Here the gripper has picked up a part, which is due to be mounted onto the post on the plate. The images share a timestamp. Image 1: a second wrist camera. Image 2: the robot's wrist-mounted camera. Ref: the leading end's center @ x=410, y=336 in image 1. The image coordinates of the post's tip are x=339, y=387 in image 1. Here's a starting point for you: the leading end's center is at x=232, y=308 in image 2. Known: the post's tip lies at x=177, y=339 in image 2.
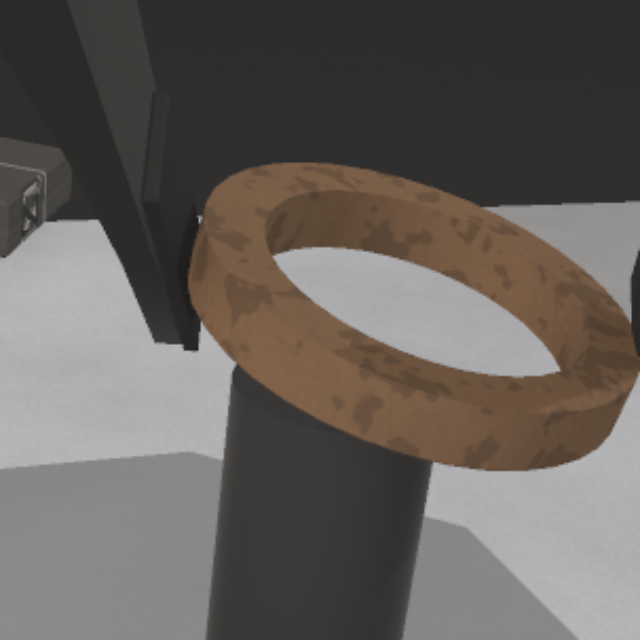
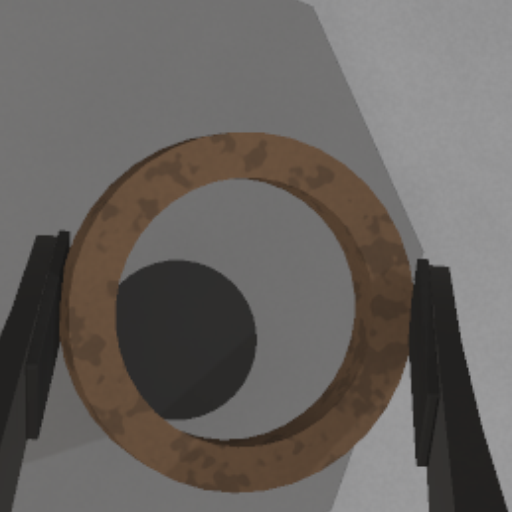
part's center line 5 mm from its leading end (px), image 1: x=427, y=290
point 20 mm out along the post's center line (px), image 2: x=193, y=331
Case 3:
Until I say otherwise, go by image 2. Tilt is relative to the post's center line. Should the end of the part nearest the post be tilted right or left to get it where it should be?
right
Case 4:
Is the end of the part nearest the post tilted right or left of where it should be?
left
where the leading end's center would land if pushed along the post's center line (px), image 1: x=403, y=379
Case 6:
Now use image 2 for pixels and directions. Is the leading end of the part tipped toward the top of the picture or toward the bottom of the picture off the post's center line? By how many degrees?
up, 7 degrees
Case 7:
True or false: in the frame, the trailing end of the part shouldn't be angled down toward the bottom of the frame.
True
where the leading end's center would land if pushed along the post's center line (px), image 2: x=228, y=311
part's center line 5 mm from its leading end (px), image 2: x=244, y=311
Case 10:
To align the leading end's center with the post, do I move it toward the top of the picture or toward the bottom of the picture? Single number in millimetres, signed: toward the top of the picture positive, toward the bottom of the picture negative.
-3.5
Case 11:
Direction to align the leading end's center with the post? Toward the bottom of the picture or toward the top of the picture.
down
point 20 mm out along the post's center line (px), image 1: x=368, y=173
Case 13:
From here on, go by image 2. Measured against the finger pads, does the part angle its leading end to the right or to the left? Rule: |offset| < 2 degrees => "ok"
left
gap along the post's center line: 4.4 mm
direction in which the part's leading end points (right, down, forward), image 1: [-0.38, 0.78, 0.51]
